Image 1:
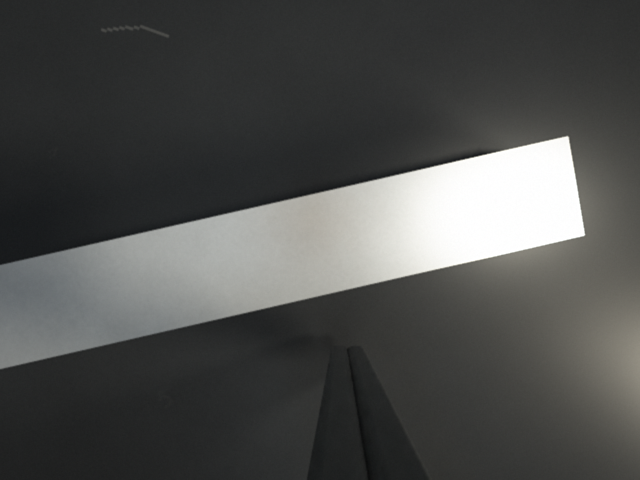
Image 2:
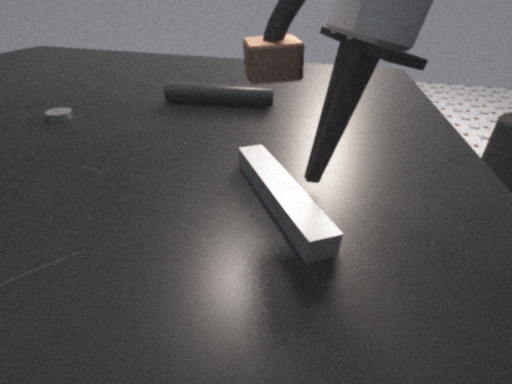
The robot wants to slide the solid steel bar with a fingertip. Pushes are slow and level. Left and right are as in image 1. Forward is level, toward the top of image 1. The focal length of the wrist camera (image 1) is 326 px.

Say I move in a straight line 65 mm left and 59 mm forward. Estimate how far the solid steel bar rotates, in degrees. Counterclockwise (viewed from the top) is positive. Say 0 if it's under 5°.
-32

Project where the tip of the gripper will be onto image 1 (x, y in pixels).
(101, 146)

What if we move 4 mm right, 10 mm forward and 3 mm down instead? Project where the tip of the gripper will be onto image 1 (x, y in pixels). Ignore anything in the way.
(360, 324)

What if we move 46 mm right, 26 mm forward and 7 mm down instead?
(496, 265)

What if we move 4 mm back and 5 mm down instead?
(344, 367)
